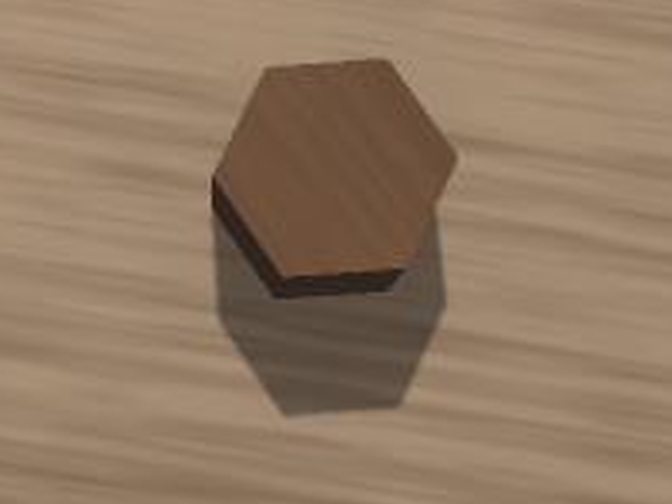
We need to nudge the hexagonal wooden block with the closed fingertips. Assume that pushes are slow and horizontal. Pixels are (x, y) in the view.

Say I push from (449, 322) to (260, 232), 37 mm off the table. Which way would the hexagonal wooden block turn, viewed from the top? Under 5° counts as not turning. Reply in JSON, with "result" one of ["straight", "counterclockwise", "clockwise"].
{"result": "clockwise"}
